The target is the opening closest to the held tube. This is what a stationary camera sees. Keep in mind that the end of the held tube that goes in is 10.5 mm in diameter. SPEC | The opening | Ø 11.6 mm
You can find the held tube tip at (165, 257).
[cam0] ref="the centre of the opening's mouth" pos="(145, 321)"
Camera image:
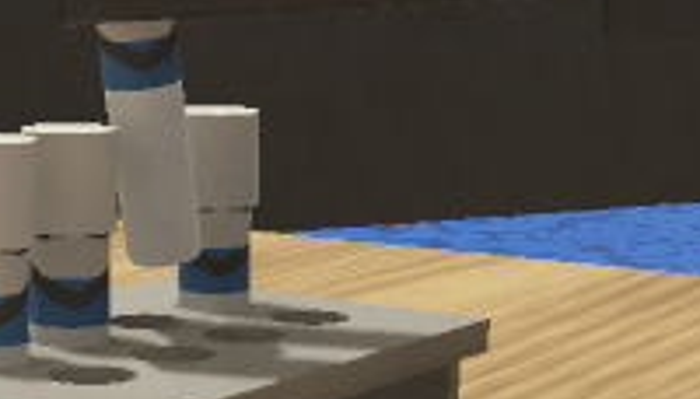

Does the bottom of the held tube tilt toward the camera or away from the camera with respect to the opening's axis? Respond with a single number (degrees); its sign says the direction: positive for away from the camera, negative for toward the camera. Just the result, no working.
6
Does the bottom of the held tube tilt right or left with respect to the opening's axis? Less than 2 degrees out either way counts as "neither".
Right
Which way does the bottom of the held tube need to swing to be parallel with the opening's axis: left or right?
Left
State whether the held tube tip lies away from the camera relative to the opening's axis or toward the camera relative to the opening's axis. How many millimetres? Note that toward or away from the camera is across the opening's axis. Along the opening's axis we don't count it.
Unclear from this view: somewhere between 10.0 mm toward and 2.0 mm away. I'd look again from closer, or from another side.
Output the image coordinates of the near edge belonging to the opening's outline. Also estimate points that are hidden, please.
(145, 329)
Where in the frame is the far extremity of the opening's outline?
(145, 314)
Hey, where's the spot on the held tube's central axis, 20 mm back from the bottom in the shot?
(147, 117)
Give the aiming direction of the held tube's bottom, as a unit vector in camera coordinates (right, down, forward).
[0.11, 0.94, 0.31]
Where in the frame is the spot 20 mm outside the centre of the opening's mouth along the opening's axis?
(145, 179)
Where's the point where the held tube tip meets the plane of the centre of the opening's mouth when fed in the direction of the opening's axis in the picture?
(165, 322)
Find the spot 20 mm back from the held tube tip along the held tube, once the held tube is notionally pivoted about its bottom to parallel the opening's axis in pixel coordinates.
(165, 113)
